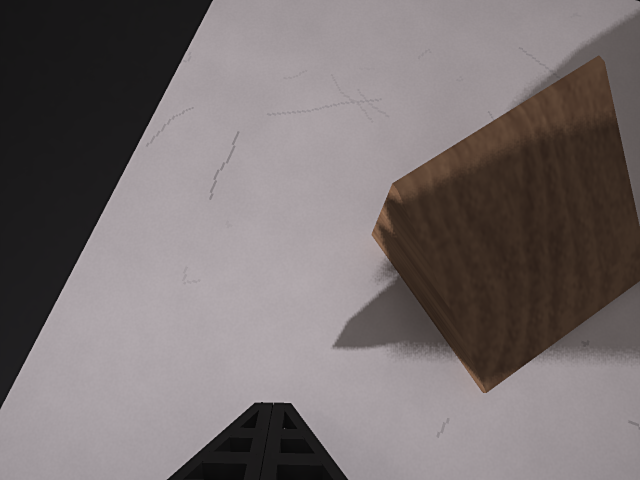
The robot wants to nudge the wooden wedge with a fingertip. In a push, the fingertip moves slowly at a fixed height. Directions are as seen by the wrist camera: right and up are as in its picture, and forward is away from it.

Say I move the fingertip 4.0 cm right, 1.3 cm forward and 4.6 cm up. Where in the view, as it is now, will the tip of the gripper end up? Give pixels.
(427, 224)

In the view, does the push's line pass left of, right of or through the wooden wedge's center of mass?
Left of it

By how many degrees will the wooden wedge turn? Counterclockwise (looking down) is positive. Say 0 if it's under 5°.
-6
